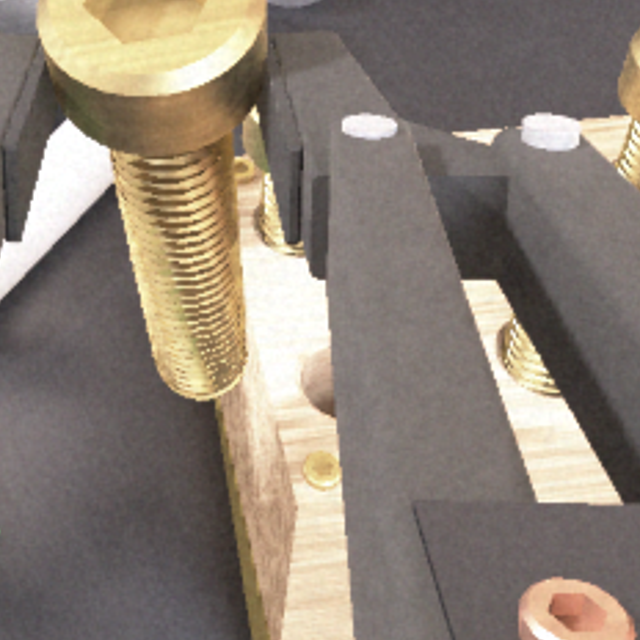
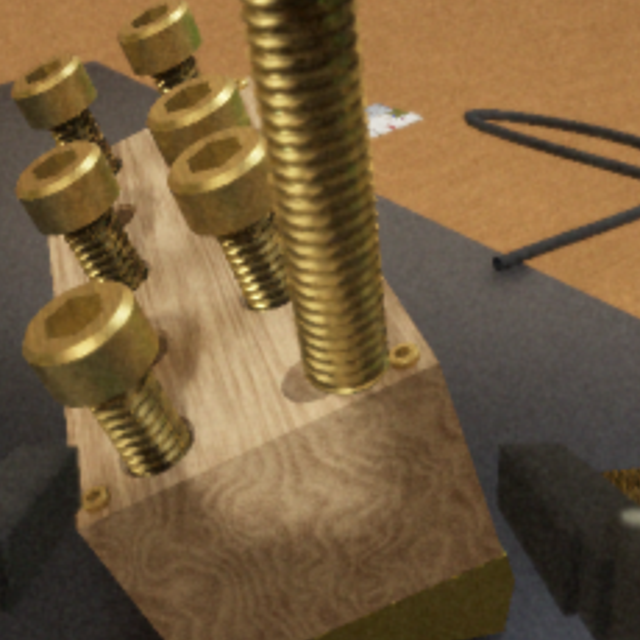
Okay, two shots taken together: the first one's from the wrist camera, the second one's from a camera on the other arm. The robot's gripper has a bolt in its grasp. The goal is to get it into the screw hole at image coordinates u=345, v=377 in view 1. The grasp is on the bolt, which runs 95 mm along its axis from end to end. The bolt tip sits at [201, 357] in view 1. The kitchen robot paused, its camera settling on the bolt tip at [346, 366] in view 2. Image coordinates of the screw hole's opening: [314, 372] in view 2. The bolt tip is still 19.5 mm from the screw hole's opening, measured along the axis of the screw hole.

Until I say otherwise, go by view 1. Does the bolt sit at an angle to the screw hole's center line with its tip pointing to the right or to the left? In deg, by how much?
3° right
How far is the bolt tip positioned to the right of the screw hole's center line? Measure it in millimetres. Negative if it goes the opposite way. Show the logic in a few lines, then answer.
Tip at [201, 357], screw hole at [345, 377]
Gap along the axis ≈ 19.5 mm
Pushed straight in, it lands at [200, 421]
Its miss has a component of 140.7 px to the left
Scale that way ≈ 5.58 px/mm
Offset = 140.7 / 5.58 = 25.2 mm
So: -25.2
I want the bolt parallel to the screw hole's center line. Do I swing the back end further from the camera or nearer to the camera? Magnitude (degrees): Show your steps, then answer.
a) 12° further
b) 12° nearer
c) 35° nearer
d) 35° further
Tip at [201, 357]
50 mm back along its center line: [179, 207]
If it were straight, that would be at [206, 148]
The difference has a component of 55.7 px nearer to the camera
At about 5.25 px/mm, that's 55.7 / 5.25 = 10.6 mm
Its back end leans asin(10.6 / 50) = 12° that way, so its tip points further from the camera
So: a
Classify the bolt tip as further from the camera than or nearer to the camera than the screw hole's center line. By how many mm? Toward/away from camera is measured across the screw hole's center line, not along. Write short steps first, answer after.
View 1: tip at [201, 357], screw hole at [345, 377]
View 2: tip at [346, 366], screw hole at [314, 372]
Let g be the gap along the axis, d the offset away from view 1's camera, and s the offset to the right in view 1
s ≈ -25.2 mm
In view 1 it looks -1.7 mm out along the axis: 0.57 g + 0.81 d + 0.08 s = -1.7
In view 2 it looks 5.7 mm across the axis (right is positive): -0.96 d + 0.28 s = 5.7
Solving: g = 19.4 mm, d = -13.3 mm
So: 13.3 mm nearer
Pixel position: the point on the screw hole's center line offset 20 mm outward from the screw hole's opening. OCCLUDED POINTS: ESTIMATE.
[355, 310]
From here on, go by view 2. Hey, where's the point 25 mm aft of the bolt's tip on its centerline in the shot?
[331, 253]
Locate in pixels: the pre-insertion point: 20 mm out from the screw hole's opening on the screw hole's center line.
[281, 301]
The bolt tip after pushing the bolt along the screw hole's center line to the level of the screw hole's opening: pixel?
[377, 440]
